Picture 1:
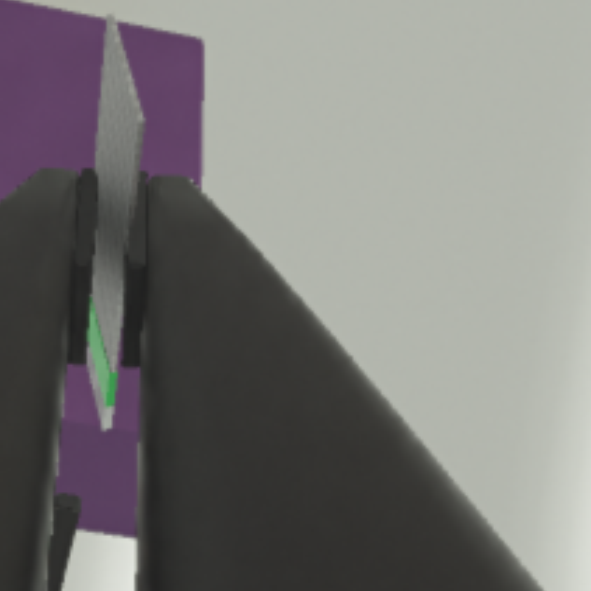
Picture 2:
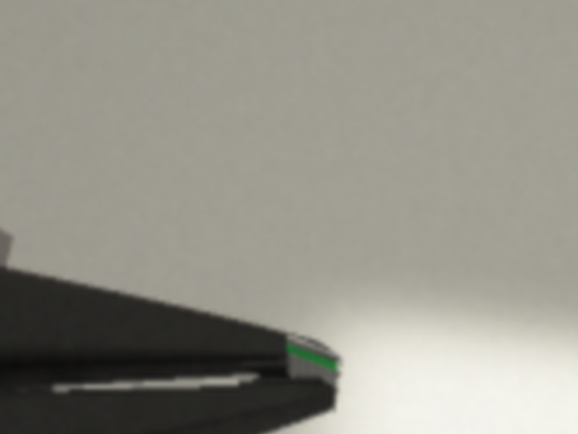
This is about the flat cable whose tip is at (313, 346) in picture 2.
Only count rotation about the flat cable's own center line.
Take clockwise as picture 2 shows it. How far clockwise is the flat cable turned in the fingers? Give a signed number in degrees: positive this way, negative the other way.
14.9

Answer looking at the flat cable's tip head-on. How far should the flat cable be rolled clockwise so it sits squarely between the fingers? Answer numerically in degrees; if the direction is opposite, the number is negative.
-14.9

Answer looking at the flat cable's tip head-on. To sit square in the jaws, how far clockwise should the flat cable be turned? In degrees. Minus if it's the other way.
-14.9

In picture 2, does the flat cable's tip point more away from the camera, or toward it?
Toward

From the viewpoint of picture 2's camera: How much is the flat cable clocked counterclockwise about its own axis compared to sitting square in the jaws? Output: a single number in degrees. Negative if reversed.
-14.9
